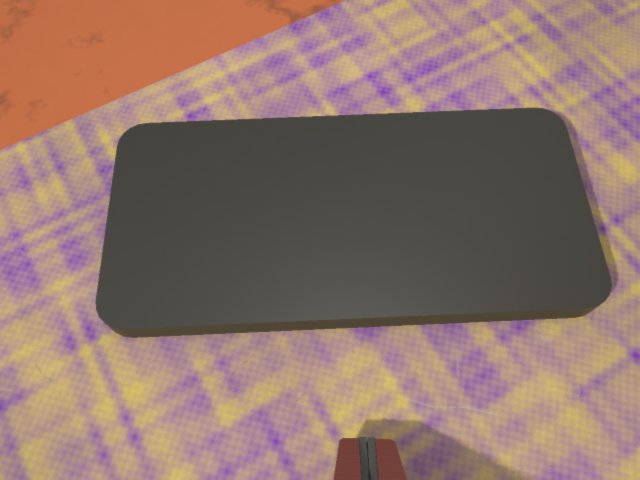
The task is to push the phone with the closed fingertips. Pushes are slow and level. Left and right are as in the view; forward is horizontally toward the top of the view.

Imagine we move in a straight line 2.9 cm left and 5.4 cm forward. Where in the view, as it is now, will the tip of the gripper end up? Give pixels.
[259, 247]

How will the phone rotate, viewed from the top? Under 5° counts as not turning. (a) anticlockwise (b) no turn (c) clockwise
c
